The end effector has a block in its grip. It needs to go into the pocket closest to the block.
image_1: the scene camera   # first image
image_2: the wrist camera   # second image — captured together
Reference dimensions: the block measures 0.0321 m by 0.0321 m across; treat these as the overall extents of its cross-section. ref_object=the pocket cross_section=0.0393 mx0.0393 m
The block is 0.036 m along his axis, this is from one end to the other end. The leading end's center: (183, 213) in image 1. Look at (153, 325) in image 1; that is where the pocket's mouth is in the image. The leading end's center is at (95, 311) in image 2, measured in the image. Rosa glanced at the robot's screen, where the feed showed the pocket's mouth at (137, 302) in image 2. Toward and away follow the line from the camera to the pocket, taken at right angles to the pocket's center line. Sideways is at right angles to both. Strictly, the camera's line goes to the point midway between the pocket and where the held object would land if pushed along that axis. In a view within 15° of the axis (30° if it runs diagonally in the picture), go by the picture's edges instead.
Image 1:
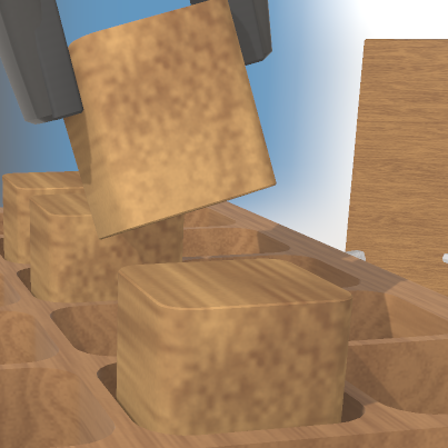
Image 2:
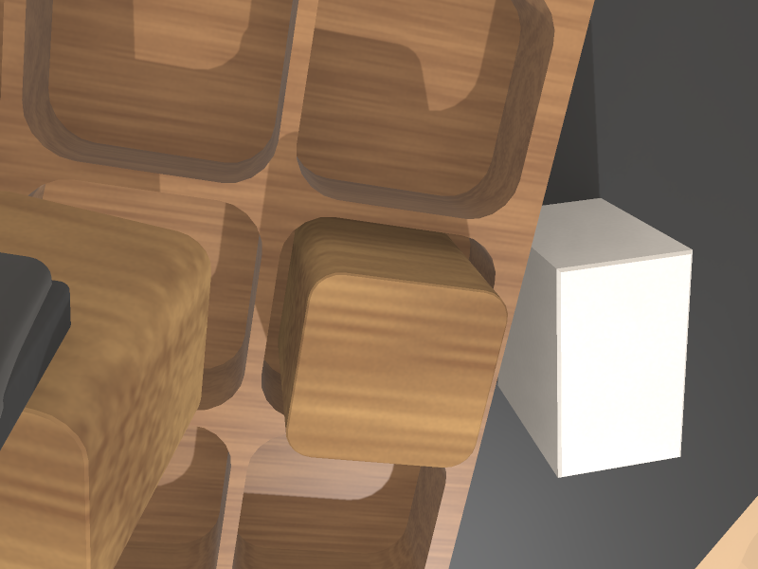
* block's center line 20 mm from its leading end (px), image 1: (156, 117)
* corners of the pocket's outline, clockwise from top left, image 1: (42, 307), (210, 298), (278, 345), (83, 359)
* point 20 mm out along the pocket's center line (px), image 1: (155, 229)
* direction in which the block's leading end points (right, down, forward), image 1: [0.29, 0.94, 0.15]
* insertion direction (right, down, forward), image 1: [0.00, 0.94, 0.35]
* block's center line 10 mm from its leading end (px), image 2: (61, 352)
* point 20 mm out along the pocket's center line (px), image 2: (119, 351)
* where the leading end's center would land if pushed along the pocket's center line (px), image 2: (119, 261)
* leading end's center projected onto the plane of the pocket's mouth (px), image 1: (180, 319)

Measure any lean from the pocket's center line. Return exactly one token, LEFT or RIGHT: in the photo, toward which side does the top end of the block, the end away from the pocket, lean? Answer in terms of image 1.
LEFT

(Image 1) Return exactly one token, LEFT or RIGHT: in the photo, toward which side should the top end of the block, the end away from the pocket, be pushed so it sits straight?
RIGHT

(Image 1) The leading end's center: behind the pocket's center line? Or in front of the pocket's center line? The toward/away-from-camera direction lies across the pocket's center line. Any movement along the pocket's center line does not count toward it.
behind

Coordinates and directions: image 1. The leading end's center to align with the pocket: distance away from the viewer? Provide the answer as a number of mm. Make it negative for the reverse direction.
-5

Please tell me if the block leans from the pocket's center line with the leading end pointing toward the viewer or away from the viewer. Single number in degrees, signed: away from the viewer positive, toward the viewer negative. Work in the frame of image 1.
-10

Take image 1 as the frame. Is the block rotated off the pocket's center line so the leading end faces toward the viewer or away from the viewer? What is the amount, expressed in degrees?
10 deg toward
